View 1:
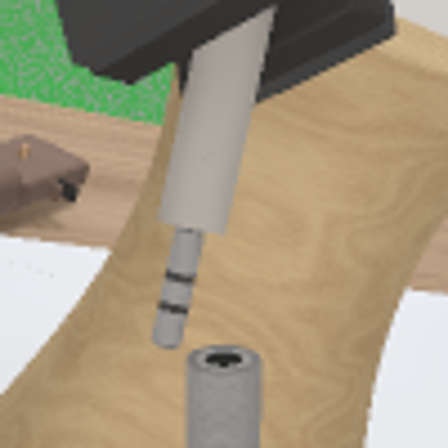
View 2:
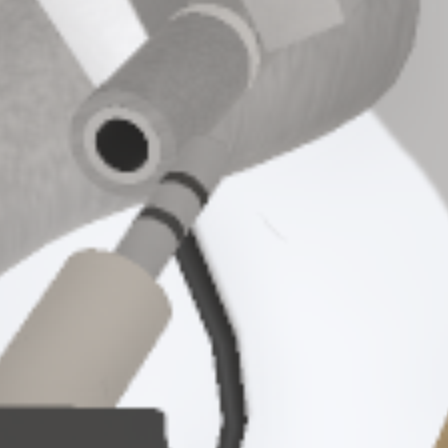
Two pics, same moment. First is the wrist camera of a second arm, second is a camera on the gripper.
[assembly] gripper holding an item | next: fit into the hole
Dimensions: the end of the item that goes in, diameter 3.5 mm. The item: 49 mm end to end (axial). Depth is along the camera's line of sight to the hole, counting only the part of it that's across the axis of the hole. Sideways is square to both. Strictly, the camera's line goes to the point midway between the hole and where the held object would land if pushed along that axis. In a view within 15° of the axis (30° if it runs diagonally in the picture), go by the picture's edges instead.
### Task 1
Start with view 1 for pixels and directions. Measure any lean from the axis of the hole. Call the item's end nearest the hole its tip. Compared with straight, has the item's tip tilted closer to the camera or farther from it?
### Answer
Closer to the camera.
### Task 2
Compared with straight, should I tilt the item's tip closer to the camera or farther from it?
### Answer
Farther from the camera.
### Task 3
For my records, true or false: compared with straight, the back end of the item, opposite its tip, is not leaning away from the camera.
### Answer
False
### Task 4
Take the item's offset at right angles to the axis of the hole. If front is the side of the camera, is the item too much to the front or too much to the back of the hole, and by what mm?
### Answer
Too much to the back, 2.6 mm.
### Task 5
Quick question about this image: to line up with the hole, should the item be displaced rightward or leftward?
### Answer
It should be displaced rightward.
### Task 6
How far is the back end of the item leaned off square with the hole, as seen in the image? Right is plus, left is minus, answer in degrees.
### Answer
13°
